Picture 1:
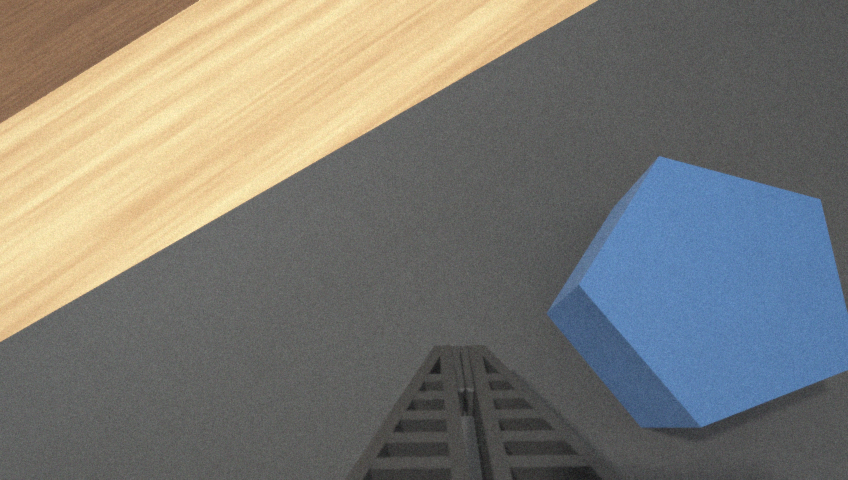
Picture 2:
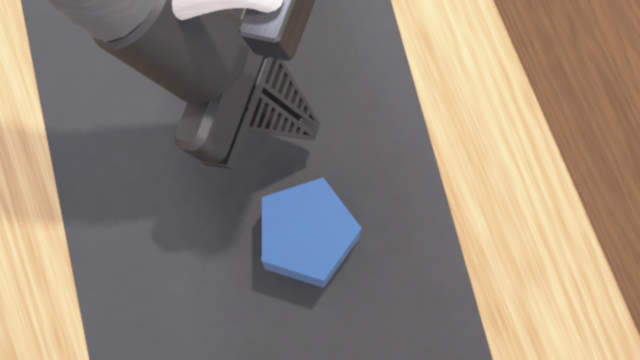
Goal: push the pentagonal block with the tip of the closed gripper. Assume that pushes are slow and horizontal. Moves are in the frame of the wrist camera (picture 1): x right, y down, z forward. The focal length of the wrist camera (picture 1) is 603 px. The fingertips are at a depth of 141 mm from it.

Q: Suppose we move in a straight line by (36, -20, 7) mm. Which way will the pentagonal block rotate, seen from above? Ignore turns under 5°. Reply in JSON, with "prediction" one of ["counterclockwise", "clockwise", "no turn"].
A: {"prediction": "clockwise"}
